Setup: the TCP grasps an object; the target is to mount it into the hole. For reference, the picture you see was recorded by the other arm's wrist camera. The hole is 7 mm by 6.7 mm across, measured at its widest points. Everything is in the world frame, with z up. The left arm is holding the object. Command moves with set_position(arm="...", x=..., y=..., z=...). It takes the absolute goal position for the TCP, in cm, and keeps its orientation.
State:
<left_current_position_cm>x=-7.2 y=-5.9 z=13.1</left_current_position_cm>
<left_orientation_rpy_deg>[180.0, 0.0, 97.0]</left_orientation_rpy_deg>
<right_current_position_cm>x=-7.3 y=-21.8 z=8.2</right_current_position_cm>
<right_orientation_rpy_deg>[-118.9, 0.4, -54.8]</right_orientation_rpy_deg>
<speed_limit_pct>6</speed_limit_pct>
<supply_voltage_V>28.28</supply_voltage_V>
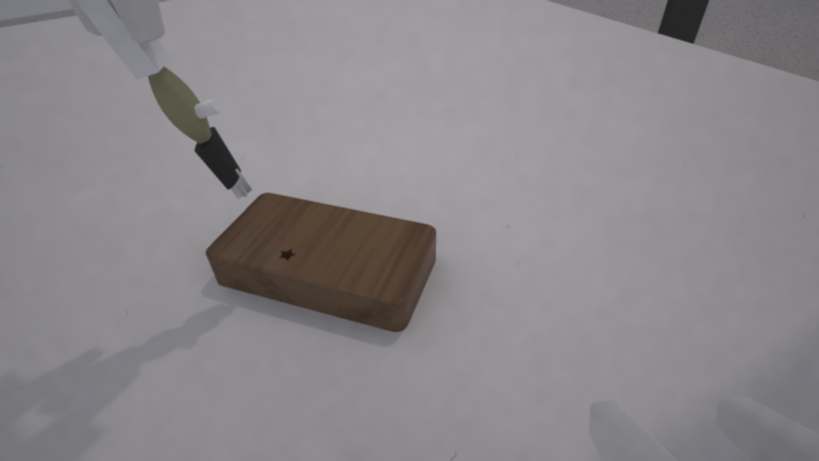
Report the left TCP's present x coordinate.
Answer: -7.2 cm
